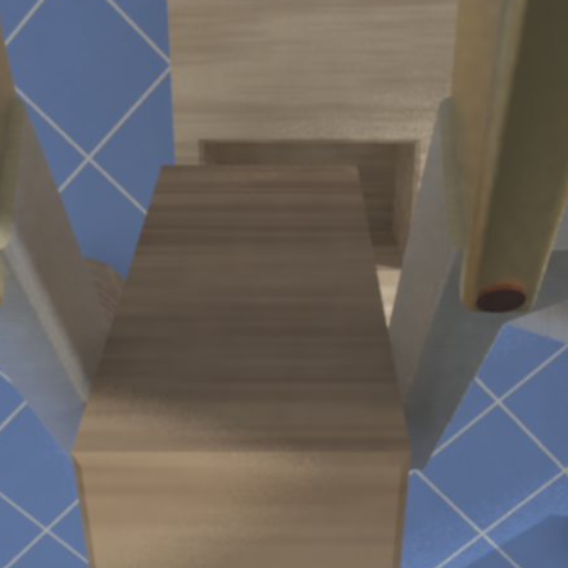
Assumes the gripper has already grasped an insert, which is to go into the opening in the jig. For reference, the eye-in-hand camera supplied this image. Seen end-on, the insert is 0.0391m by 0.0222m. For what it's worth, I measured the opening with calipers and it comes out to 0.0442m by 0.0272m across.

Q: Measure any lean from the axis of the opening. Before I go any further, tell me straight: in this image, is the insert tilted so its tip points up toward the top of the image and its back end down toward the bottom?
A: Yes
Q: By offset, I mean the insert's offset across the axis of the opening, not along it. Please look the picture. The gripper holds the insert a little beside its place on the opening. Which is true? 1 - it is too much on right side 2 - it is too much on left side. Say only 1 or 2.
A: 2
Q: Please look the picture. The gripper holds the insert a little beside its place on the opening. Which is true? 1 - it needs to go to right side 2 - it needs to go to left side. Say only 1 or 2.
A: 1
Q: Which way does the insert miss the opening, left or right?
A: left
